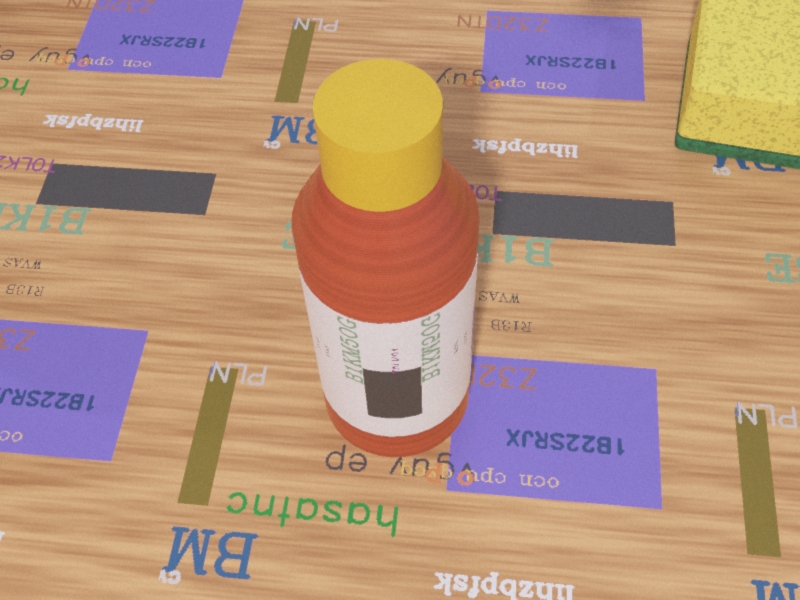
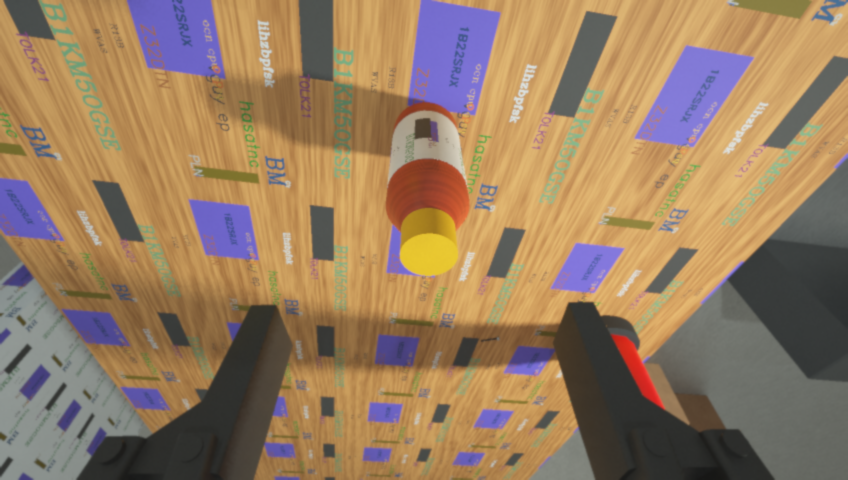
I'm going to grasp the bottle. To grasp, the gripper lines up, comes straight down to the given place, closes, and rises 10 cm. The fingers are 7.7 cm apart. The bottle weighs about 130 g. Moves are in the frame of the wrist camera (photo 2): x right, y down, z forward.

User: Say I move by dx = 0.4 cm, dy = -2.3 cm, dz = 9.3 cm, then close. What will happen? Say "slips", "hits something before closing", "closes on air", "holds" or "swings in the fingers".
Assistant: holds

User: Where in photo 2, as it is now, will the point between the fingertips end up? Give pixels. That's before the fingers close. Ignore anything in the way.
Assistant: (431, 241)

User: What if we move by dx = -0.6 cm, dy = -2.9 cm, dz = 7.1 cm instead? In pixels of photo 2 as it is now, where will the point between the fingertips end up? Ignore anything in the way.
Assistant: (410, 228)

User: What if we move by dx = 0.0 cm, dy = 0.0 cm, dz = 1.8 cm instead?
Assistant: (423, 313)

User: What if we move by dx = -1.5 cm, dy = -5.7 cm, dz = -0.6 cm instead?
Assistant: (366, 115)

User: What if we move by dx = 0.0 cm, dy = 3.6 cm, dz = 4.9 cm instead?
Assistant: (423, 386)
